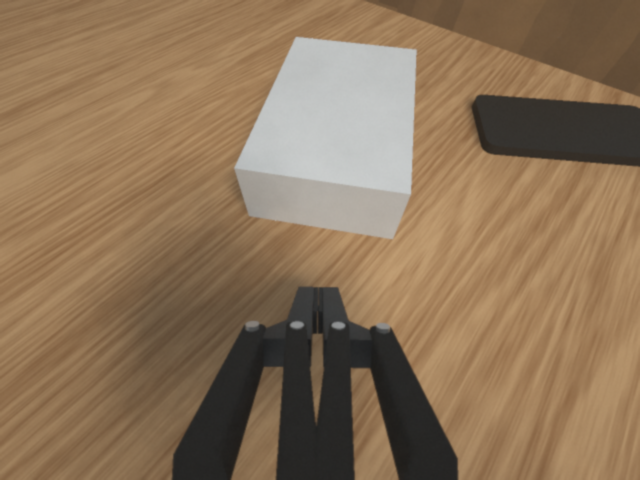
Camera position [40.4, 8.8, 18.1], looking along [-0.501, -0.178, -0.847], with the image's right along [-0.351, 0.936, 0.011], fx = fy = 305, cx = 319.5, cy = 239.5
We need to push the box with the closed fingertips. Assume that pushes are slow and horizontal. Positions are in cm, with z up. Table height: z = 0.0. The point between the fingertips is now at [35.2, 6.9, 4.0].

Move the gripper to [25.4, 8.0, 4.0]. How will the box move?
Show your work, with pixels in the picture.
The push goes from [318, 296] to [389, 168].
In the picture, it goes mostly up.
The center of mass is at [338, 126]. Projected to the push's height, it's at [340, 109].
The push's line passes right of the center of mass.
Pushing up, right of the center of mass, turns it counterclockwise.
Answer: It slides, and turns counterclockwise by about 10° (seen from above).
